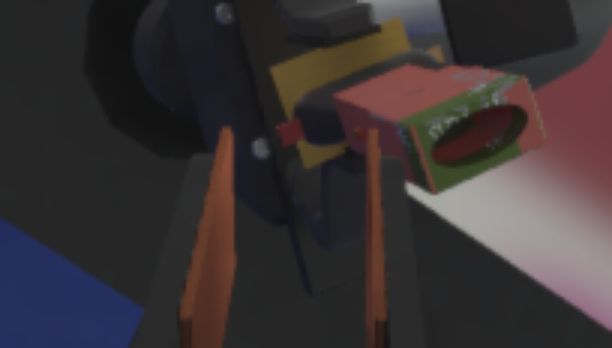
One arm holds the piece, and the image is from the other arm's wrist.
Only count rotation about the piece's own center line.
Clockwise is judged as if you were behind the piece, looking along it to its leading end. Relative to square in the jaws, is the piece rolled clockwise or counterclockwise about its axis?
clockwise

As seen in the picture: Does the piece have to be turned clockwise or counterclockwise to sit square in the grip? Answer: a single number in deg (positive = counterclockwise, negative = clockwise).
-5

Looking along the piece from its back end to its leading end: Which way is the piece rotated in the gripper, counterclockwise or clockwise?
clockwise
